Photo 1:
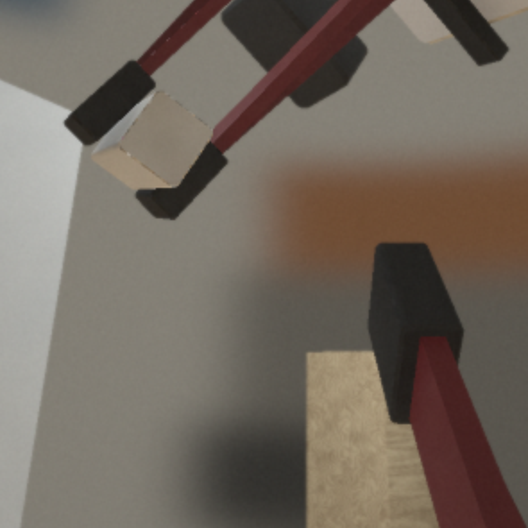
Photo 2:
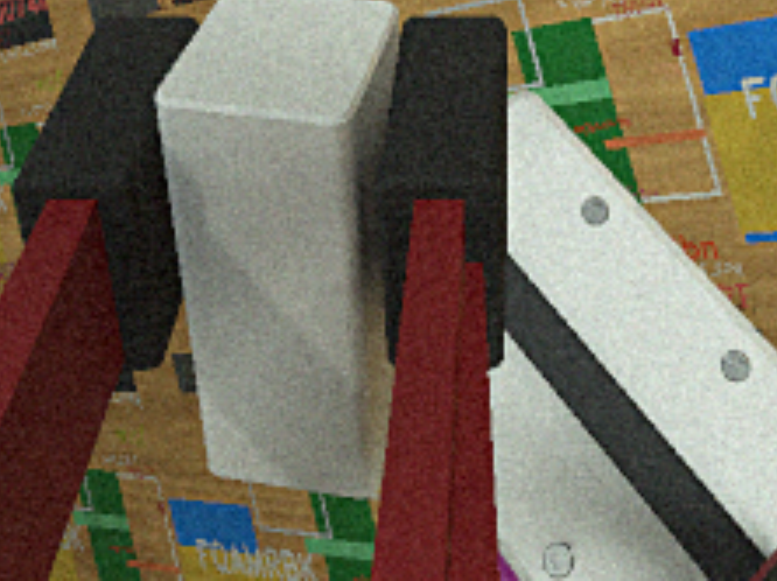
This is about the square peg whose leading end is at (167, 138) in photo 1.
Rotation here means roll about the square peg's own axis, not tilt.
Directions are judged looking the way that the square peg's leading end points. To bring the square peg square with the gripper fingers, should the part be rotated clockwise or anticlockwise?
anticlockwise

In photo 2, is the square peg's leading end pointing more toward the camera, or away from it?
away

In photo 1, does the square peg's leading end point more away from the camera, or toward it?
toward
